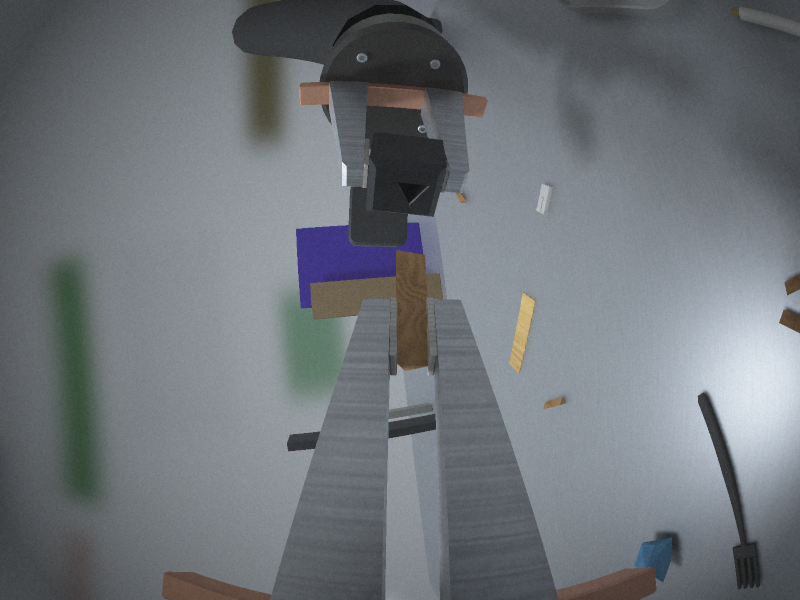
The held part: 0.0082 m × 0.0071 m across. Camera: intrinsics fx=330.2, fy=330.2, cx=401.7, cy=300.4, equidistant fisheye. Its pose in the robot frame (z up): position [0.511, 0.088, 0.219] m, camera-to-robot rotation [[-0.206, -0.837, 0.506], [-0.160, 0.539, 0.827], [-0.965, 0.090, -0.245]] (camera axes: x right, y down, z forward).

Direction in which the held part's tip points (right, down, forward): [-0.02, -0.91, 0.42]

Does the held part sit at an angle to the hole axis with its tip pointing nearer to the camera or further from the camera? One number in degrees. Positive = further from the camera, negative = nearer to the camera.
-9

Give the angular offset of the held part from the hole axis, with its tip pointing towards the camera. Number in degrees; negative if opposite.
9

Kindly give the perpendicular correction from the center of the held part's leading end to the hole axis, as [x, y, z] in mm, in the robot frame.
[-0.1, -5.3, -0.2]
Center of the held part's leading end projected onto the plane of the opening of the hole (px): [407, 204]

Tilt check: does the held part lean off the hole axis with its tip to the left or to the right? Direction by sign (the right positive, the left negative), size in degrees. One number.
-1
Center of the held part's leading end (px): [407, 256]

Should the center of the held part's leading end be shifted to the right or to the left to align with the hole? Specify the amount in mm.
1.2 mm right

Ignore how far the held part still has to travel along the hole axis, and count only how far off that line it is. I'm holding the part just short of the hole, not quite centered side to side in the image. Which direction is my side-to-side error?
Leftward.

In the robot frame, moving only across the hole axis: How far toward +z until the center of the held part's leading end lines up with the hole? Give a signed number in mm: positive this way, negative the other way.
-0.2

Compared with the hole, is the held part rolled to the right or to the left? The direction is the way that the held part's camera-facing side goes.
Right

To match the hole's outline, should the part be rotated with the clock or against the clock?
against

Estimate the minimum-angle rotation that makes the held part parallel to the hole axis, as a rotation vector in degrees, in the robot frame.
[2, 3, 8]
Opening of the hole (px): [411, 191]

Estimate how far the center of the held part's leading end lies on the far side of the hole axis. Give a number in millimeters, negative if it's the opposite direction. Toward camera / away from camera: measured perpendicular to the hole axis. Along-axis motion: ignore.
5.2

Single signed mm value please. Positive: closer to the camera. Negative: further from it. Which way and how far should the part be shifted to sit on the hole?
5.2
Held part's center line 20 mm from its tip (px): [409, 326]
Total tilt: 9°
